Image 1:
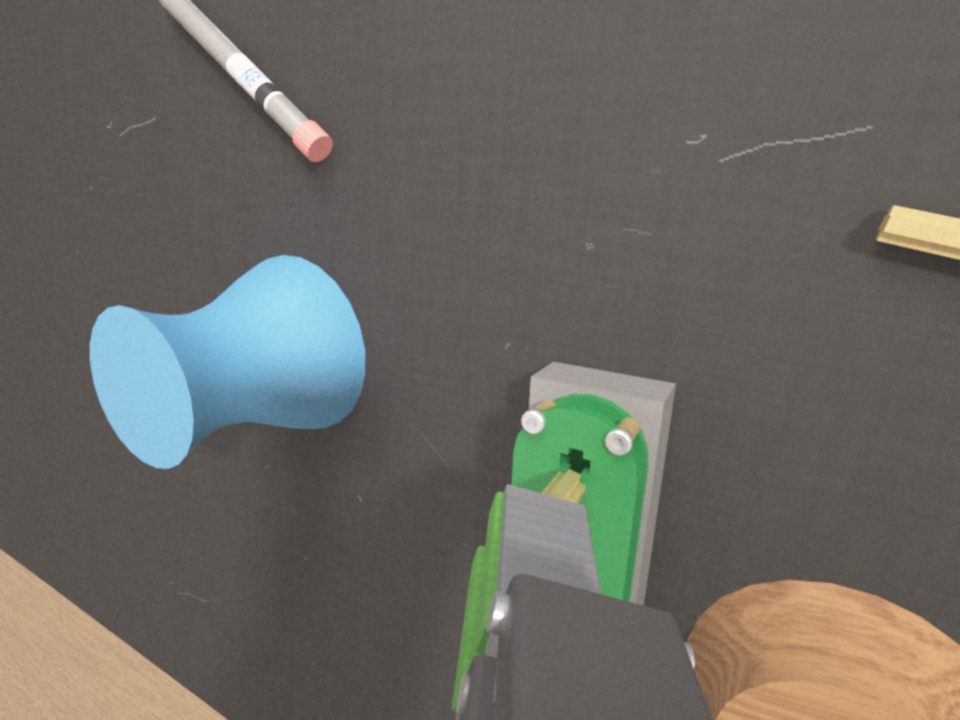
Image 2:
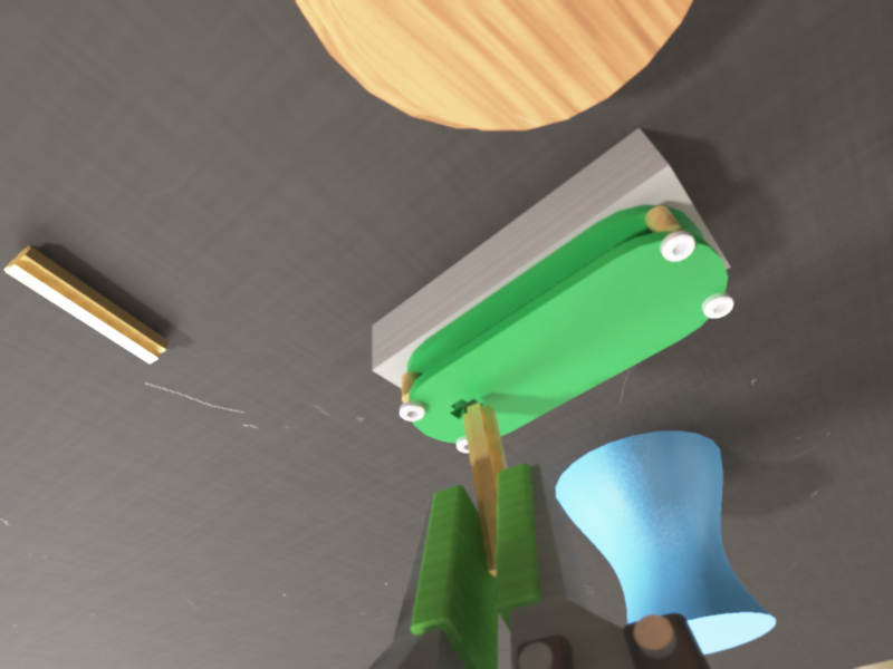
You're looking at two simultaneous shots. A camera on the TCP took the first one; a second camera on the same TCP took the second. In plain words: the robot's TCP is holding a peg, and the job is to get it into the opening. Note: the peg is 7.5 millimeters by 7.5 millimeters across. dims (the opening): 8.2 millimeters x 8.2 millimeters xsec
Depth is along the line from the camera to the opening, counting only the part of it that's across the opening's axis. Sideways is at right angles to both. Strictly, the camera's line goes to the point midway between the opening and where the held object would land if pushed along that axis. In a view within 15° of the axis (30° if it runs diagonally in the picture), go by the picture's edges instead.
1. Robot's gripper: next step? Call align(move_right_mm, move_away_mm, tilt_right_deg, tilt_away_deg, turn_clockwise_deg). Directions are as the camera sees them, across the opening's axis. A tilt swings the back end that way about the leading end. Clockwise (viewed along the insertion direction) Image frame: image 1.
align(-2.3, -3.2, 0, -1, -15)
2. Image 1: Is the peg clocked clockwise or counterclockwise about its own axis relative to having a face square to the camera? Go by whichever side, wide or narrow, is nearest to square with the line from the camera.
Counterclockwise
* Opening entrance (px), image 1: (574, 463)
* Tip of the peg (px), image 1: (570, 483)
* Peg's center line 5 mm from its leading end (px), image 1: (563, 493)
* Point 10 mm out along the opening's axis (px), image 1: (560, 480)
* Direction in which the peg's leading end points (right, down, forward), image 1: [0.48, -0.26, 0.84]
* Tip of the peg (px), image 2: (478, 412)
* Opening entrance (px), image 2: (466, 409)
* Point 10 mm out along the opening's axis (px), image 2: (471, 442)
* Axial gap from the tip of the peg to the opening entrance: 3.6 mm
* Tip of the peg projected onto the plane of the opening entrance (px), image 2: (477, 401)
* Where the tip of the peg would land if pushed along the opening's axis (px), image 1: (575, 477)
